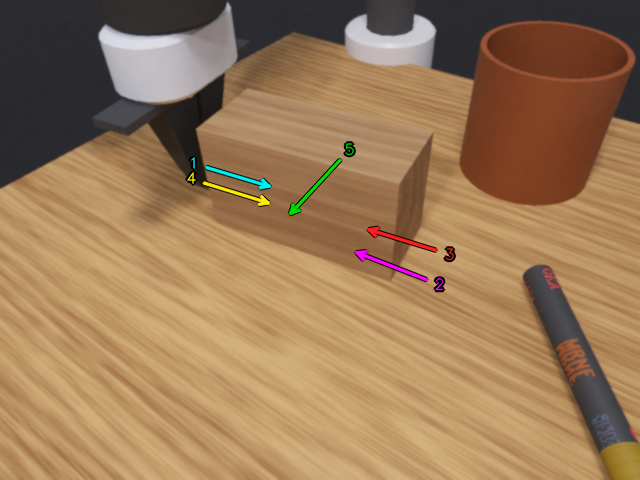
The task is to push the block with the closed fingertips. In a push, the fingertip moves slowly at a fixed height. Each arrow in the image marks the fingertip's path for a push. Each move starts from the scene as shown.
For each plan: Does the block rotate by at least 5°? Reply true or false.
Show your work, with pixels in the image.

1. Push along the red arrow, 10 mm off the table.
Center of mass: [315, 180]
Path: [435, 250] to [369, 229]
The line of the push goes through the center of mass.
That leaves almost no lever to turn it.
Answer: false

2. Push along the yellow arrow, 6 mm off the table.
Center of mass: [315, 180]
Path: [204, 183] to [267, 202]
The line of the push goes through the center of mass.
That leaves almost no lever to turn it.
Answer: false

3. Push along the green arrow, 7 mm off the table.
Center of mass: [315, 180]
Path: [339, 160] to [290, 213]
Looking along the push, its line passes 16 mm right of the center of mass.
Pushing on the right turns it counterclockwise.
Answer: true
